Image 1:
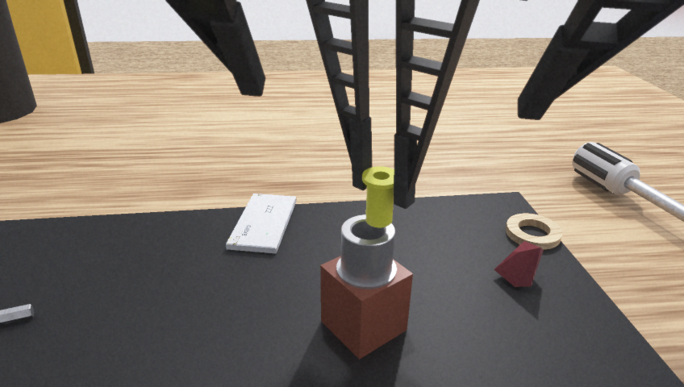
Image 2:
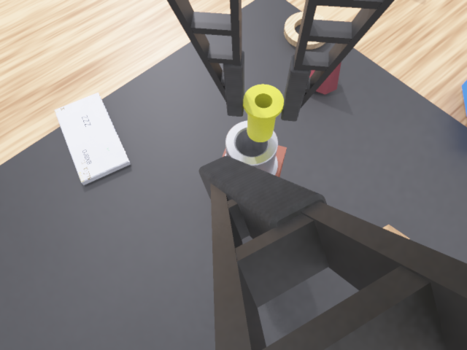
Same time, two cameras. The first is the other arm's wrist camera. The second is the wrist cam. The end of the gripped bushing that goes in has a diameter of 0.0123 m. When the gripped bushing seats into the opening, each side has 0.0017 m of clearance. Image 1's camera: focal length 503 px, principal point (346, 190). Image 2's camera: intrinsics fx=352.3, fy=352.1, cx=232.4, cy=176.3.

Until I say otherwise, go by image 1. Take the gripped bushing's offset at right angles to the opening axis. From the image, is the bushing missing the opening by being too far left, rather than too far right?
No
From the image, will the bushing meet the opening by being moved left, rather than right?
Yes
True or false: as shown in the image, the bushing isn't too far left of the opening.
True
